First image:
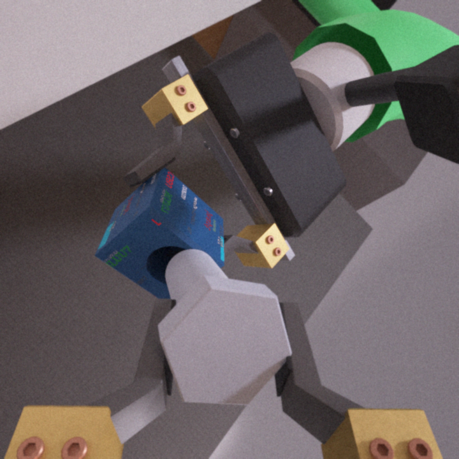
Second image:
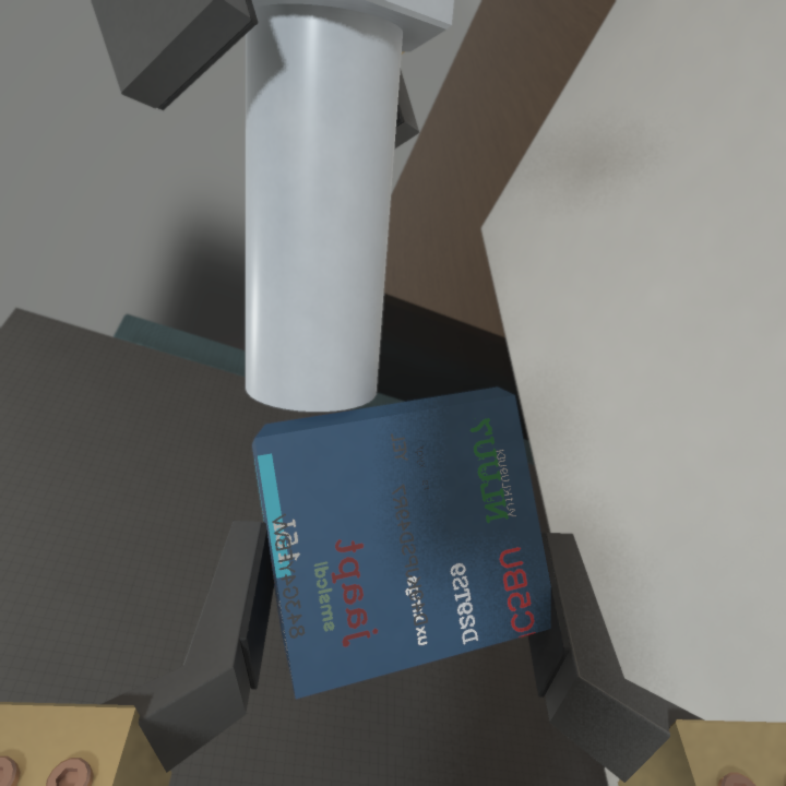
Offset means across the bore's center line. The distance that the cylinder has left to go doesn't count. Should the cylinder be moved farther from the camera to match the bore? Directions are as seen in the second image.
Yes
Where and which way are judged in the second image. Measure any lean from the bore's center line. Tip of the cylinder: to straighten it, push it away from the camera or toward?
Toward
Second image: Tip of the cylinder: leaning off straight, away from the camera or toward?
Away
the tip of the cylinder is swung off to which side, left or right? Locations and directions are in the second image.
left
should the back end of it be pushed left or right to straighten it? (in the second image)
left
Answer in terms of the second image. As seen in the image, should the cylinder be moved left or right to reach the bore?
Right
